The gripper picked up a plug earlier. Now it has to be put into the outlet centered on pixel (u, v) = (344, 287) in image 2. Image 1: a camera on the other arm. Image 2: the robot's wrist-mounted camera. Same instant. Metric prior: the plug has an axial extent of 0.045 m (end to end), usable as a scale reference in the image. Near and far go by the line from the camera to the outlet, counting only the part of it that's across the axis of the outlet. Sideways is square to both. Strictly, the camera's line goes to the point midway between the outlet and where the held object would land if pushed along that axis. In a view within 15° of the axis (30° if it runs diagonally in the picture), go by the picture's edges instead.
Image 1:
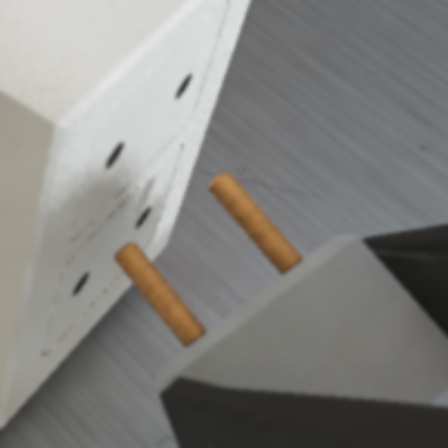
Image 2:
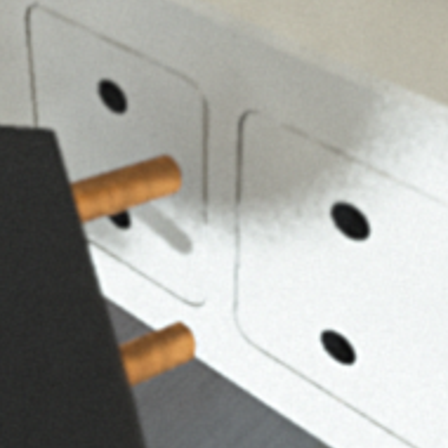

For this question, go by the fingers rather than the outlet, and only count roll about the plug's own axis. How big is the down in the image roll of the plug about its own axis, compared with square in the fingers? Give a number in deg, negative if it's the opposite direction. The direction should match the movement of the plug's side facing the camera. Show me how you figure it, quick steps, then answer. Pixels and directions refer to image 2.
Across its tip, its midline runs from x=171, y=154 to x=189, y=356
Square in the fingers, that would run from x=195, y=168 to x=166, y=337
So it's rolled about 21° up in the image
Answer: -21
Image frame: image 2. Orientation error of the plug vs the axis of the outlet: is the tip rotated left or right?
Right
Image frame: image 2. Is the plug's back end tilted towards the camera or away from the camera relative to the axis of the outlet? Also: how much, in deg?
3 degrees towards
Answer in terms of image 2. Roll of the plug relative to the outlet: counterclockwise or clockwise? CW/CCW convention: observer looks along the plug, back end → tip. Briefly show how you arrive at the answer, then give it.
Across its tip, its midline runs from x=171, y=154 to x=189, y=356
Matched to the outlet, that would run from x=195, y=168 to x=166, y=337
So it's rolled about 21° counterclockwise
Answer: Counterclockwise
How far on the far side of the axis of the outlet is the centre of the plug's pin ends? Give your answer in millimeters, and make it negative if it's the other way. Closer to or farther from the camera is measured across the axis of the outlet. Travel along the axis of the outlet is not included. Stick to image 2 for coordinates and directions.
7.8
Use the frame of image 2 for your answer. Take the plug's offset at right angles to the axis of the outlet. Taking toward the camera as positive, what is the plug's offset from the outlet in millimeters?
-7.8 mm
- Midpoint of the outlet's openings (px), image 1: x=150, y=119
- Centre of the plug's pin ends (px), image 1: x=170, y=213
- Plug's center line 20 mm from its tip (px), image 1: x=255, y=315
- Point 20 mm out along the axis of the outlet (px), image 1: x=268, y=190
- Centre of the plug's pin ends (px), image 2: x=180, y=256
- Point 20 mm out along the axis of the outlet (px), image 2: x=234, y=418
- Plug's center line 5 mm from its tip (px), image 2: x=143, y=270
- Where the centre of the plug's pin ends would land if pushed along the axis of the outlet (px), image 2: x=219, y=218
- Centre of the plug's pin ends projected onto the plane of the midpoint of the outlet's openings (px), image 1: x=131, y=188
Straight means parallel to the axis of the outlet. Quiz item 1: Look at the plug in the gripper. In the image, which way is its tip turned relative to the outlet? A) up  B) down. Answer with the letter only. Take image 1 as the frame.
A
